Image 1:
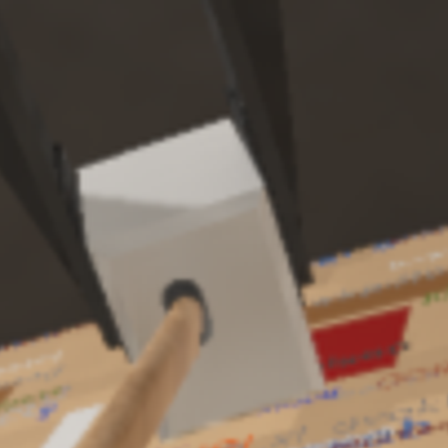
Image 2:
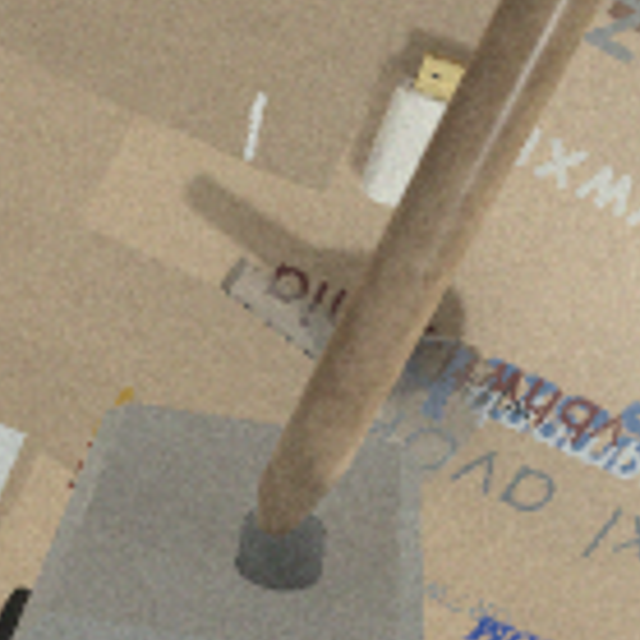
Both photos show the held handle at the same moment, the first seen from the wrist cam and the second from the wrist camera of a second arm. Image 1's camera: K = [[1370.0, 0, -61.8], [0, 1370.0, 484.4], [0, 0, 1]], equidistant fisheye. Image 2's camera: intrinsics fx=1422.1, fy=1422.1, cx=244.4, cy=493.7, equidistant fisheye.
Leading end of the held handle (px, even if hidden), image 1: [191, 320]
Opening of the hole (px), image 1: [187, 313]
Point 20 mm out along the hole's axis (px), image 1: [202, 371]
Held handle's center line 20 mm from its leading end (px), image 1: [162, 368]
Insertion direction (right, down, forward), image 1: [0.06, -0.51, 0.86]
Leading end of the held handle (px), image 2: [283, 512]
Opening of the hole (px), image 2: [281, 545]
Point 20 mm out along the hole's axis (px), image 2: [320, 292]
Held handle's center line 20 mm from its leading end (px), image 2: [397, 296]
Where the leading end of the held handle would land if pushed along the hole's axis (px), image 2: [278, 545]
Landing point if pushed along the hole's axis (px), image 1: [189, 313]

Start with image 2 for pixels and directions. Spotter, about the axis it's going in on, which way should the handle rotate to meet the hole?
Counterclockwise

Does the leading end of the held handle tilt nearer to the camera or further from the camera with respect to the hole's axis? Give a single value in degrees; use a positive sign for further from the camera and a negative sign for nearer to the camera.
+10

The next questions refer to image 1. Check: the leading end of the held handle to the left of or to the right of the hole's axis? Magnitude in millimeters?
0 mm
